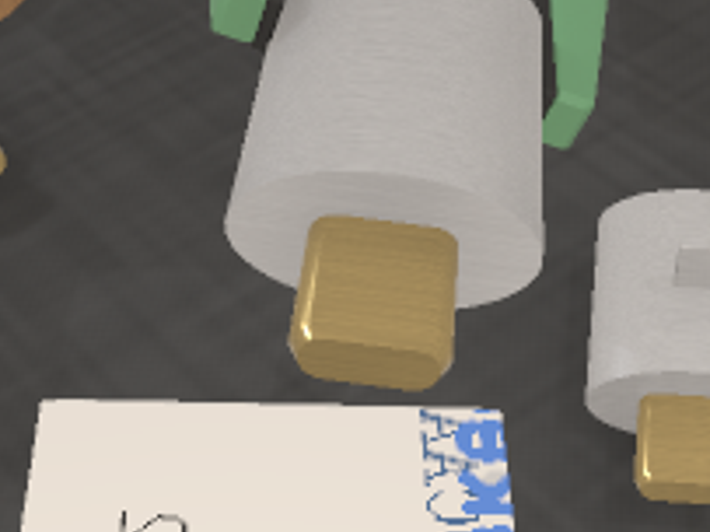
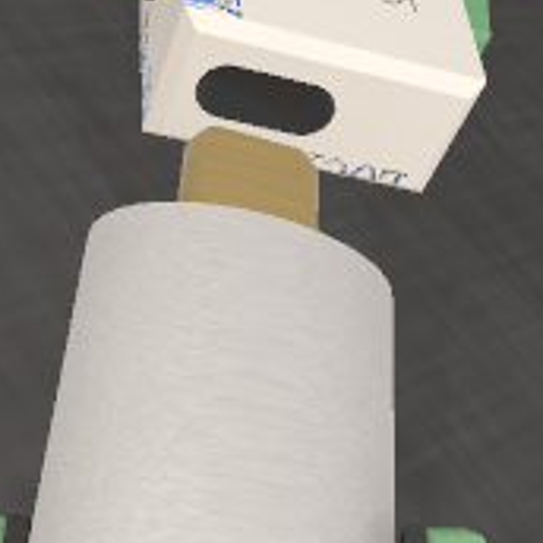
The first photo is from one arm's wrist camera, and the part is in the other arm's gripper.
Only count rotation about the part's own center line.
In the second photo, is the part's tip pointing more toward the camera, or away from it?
Away

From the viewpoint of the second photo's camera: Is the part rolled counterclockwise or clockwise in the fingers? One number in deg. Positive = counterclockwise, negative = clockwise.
-15

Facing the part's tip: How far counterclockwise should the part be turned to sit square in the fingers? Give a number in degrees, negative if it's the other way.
-15

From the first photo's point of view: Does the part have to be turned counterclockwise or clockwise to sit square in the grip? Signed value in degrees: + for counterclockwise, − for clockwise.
-15
